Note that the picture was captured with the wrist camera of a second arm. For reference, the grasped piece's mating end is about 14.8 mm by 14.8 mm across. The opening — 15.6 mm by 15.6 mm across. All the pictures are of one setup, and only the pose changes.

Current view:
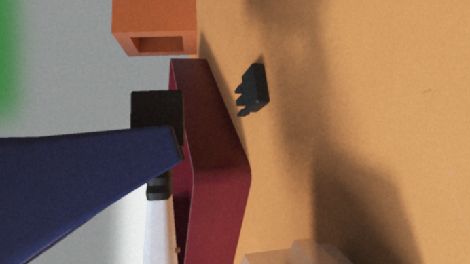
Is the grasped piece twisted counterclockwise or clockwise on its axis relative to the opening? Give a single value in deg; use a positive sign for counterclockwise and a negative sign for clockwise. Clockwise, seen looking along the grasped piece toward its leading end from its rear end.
0
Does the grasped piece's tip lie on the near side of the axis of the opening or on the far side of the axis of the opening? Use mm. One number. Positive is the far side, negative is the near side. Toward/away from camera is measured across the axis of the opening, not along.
0
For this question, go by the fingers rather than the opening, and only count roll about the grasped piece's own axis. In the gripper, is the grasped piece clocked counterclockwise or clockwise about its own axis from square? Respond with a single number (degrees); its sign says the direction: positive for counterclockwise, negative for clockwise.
0
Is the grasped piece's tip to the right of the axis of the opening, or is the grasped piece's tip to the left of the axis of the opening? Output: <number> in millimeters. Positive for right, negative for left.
0
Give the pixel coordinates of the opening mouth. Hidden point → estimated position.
(159, 44)
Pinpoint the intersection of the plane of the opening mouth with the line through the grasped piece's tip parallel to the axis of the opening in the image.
(159, 44)
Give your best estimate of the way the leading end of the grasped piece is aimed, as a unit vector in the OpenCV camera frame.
[-0.04, -0.97, 0.24]
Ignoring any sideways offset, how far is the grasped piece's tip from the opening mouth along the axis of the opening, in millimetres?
16 mm

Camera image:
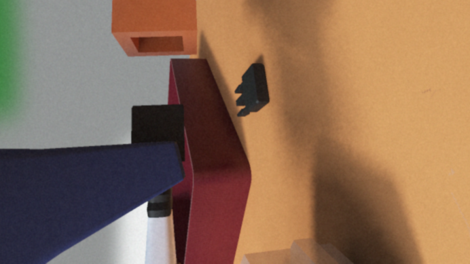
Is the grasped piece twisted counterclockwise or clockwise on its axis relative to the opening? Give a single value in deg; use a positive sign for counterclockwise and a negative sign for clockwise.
-2
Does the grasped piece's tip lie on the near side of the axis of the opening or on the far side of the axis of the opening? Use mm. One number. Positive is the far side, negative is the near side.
0
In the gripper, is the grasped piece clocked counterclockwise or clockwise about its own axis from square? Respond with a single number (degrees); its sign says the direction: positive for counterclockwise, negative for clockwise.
2
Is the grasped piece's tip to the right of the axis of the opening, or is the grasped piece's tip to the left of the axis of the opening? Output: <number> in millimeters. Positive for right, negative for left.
0
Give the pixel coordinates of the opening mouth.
(159, 44)
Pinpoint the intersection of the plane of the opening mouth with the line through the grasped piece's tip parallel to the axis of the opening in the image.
(159, 44)
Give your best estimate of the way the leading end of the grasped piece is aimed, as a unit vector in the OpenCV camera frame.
[-0.04, -0.97, 0.23]
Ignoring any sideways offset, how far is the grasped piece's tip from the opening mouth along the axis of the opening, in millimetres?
20 mm

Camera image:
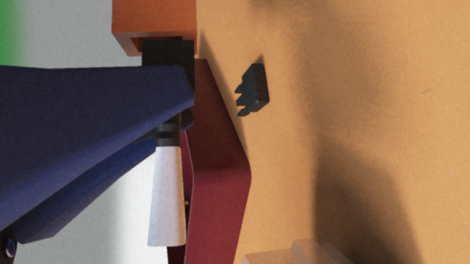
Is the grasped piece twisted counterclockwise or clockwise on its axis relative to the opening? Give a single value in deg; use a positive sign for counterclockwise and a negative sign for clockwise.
-1
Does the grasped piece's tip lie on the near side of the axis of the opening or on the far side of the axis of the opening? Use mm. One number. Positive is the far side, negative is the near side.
-5
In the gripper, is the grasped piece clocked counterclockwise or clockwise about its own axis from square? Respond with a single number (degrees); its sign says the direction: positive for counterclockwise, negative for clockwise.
0
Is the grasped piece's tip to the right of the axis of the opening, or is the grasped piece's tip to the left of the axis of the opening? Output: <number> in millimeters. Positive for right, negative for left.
3
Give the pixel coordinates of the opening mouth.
(159, 44)
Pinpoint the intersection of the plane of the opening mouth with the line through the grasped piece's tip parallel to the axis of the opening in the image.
(169, 39)
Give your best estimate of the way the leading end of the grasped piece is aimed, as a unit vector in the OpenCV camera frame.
[-0.03, -0.95, 0.31]
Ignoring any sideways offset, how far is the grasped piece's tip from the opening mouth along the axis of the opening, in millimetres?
3 mm

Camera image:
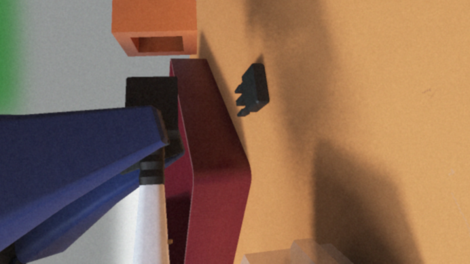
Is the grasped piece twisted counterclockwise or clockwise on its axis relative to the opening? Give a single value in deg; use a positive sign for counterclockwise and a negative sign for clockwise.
-3
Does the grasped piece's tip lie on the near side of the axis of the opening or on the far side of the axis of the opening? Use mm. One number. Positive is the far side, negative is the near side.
0
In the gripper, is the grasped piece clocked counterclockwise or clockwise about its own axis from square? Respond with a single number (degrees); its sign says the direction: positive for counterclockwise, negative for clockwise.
-12
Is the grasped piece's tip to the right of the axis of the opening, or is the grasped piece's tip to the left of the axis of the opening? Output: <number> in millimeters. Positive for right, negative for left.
-2
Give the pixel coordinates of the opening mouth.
(159, 44)
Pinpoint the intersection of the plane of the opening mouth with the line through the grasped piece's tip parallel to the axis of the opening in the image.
(153, 44)
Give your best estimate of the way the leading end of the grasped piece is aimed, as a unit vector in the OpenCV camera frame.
[-0.05, -0.93, 0.36]
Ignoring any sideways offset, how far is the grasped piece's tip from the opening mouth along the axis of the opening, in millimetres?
13 mm

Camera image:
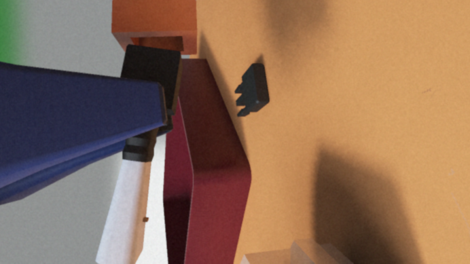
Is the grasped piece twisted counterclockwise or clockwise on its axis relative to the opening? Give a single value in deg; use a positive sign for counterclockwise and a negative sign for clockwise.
0
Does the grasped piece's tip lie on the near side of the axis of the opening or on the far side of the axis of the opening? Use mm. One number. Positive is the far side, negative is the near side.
-9
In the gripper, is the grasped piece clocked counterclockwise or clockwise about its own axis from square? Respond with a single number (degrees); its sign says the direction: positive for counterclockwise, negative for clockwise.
0
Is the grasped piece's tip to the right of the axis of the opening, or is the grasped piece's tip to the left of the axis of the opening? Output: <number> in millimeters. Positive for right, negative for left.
-1
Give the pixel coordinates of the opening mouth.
(159, 44)
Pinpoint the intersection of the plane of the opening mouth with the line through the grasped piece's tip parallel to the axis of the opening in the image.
(157, 35)
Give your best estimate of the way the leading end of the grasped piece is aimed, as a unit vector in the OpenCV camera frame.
[0.13, -0.96, 0.25]
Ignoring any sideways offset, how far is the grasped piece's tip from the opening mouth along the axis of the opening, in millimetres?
6 mm

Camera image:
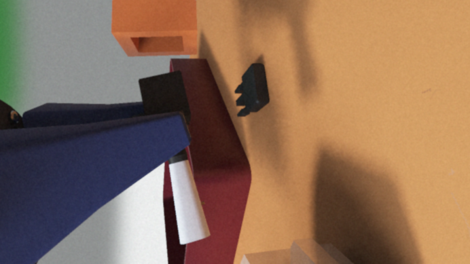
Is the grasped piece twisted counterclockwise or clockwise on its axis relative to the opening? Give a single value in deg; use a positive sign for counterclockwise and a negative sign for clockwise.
-2
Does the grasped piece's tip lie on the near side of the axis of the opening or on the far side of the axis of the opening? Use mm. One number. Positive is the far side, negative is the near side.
16
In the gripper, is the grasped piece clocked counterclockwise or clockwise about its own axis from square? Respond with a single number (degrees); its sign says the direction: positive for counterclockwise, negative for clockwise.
-4
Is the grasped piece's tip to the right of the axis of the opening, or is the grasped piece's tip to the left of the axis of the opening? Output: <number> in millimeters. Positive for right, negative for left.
1
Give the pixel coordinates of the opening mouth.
(159, 44)
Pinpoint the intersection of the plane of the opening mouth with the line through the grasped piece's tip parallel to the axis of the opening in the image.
(160, 58)
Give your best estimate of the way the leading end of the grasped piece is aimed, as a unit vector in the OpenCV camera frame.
[-0.25, -0.93, 0.29]
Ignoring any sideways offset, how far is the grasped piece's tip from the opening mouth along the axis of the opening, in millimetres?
8 mm

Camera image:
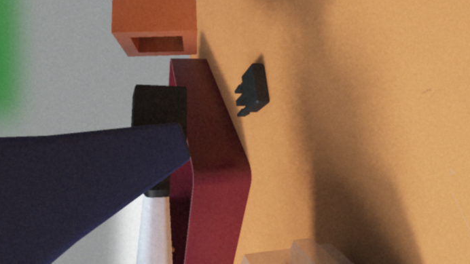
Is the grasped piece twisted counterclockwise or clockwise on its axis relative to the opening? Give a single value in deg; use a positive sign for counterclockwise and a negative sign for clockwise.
-13
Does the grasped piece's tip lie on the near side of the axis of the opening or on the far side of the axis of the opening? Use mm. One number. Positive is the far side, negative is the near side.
-2
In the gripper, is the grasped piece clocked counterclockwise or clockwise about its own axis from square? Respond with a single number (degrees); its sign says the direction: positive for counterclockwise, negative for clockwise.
0
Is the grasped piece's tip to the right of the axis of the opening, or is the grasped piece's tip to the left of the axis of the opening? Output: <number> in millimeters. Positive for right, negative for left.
0
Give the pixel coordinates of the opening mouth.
(159, 44)
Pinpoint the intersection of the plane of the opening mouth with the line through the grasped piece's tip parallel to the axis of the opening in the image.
(158, 42)
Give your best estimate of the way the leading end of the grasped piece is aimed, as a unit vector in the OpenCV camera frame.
[-0.01, -0.96, 0.26]
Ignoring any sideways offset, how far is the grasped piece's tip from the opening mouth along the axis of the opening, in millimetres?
15 mm

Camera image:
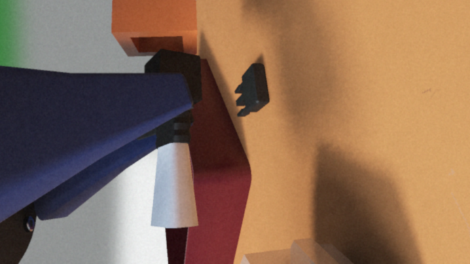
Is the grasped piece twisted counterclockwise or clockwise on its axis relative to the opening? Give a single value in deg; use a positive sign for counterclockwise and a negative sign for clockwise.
-28
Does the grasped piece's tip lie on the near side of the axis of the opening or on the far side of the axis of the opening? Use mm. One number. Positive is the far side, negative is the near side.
10
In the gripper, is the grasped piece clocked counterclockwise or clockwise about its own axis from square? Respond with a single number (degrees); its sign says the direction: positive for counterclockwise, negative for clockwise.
-28
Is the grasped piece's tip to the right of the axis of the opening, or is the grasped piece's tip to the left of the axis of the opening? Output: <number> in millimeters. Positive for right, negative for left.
4
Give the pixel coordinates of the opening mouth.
(159, 44)
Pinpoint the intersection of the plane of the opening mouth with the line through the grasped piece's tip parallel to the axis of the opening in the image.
(171, 53)
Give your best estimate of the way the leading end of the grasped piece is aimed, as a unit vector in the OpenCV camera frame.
[-0.05, -0.93, 0.36]
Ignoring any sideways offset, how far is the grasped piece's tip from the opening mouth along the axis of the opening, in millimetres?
2 mm
